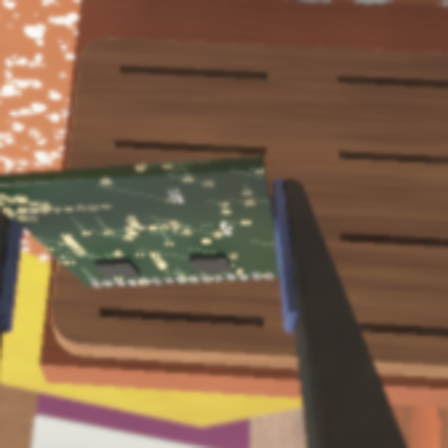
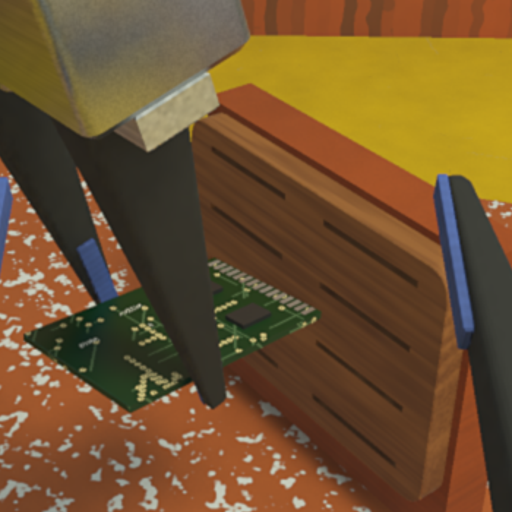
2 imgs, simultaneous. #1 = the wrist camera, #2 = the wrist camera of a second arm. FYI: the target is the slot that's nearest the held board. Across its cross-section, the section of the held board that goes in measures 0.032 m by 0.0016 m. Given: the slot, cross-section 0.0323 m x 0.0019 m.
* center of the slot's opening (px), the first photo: (180,316)
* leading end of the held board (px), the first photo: (183,277)
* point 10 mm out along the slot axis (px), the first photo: (181,300)
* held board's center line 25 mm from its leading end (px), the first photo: (158,237)
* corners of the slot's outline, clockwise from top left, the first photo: (98,307), (264,316), (264,326), (97,316)
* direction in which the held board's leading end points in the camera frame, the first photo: [0.17, 0.31, 0.94]
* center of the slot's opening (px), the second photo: (368,252)
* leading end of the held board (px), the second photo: (265,286)
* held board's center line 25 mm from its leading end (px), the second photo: (182,323)
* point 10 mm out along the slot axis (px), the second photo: (336,266)
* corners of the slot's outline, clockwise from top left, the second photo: (323,219), (418,281), (417,288), (323,225)
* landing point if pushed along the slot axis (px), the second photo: (369,241)
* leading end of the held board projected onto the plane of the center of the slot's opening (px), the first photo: (180,332)
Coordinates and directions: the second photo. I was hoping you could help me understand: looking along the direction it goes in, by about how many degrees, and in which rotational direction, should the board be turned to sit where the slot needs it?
4° clockwise
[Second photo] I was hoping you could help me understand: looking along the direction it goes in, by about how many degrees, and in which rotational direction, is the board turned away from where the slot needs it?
4° counterclockwise
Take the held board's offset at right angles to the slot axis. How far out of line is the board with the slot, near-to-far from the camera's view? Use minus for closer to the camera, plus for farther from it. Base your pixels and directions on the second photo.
-2.1 mm
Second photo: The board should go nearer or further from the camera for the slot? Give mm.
Further, 2.1 mm.
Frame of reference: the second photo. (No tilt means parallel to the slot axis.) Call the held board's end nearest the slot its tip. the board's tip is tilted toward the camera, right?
no
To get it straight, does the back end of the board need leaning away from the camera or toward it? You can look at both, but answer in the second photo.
Away from the camera
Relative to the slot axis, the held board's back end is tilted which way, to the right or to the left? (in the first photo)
left
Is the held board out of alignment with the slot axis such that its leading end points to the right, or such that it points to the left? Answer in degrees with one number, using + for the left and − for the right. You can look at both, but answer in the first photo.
-8
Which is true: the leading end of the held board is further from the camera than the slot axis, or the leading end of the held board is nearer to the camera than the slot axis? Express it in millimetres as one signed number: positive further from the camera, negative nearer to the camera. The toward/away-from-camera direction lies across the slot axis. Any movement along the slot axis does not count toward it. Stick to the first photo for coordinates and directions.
-3.0
